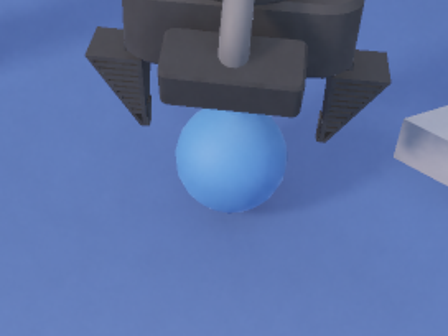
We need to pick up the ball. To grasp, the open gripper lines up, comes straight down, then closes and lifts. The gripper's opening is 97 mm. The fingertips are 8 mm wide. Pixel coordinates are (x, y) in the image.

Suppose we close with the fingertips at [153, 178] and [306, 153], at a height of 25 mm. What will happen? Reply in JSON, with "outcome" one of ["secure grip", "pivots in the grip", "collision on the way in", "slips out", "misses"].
{"outcome": "secure grip"}
